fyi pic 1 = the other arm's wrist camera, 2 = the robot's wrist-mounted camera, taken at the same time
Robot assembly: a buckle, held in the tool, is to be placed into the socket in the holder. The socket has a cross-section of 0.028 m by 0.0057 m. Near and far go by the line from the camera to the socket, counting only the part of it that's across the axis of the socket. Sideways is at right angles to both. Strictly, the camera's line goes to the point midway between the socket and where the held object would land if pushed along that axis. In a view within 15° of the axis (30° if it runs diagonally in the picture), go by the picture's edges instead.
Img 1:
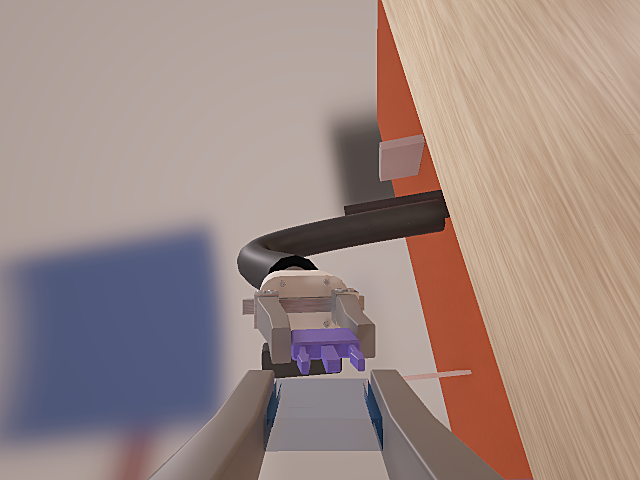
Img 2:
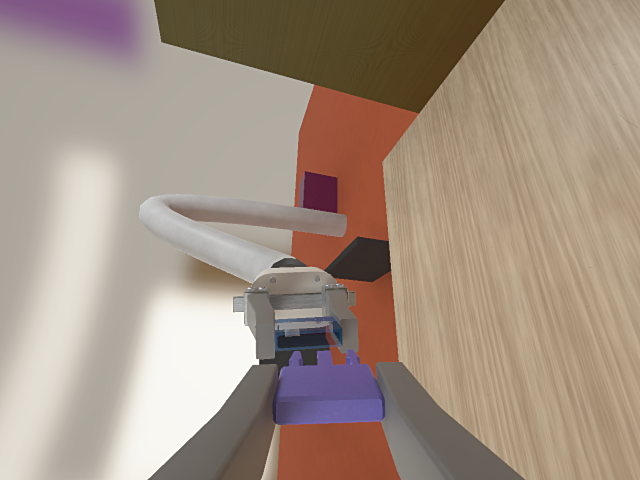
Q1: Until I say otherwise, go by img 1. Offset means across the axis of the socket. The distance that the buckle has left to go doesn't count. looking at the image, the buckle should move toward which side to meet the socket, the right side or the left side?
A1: the left side
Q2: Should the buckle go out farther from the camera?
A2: Yes
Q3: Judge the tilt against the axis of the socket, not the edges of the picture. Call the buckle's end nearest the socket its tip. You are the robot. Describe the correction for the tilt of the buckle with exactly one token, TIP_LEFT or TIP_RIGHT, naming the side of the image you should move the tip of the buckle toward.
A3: TIP_LEFT
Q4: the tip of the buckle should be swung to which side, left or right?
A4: left
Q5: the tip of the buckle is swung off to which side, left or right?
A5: right
